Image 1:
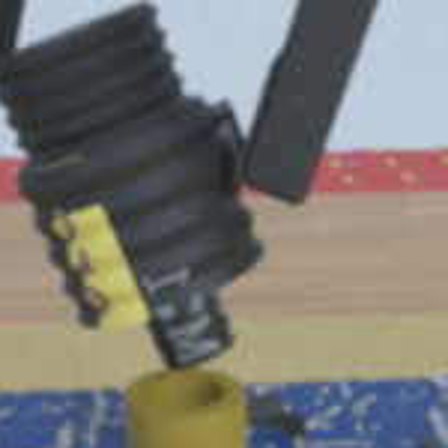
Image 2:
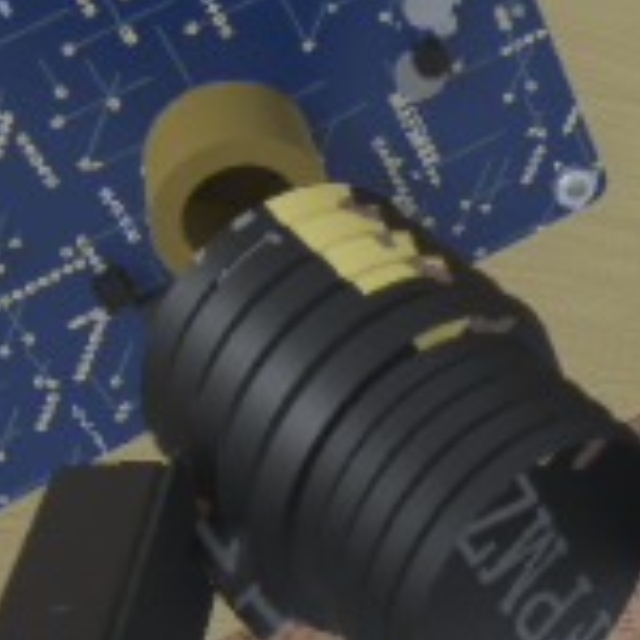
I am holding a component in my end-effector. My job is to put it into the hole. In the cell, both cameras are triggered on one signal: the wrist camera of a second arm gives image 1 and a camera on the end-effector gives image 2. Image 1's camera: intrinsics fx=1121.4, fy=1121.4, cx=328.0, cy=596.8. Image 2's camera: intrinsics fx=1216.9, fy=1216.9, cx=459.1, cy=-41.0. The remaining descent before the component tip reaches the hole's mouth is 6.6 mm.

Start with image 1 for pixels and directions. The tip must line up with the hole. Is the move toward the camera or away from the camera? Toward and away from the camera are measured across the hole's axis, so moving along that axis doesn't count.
Toward

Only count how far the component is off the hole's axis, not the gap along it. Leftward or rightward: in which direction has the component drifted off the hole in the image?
Rightward

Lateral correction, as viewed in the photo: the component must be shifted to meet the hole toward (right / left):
Left

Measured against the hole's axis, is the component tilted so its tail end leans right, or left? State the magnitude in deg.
20° left

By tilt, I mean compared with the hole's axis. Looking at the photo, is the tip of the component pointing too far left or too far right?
It's pointing too far right.

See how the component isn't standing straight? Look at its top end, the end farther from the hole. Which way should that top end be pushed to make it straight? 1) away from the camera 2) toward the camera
2

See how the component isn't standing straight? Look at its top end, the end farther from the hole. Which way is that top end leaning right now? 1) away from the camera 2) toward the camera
1
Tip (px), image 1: [200, 352]
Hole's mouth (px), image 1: [186, 391]
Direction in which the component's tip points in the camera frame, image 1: [0.32, 0.80, 0.51]
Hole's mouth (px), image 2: [241, 216]
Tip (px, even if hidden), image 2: [236, 277]
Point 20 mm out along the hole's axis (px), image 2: [262, 313]
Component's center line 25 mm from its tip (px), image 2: [340, 382]
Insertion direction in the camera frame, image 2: [-0.28, -0.38, 0.88]
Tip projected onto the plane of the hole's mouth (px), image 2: [231, 246]
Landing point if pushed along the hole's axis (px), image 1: [201, 383]

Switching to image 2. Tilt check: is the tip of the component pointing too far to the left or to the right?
left

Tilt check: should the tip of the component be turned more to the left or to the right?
right

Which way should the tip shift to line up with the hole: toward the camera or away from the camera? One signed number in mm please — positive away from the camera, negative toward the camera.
-4.3

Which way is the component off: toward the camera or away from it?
Away from the camera, 4.3 mm.
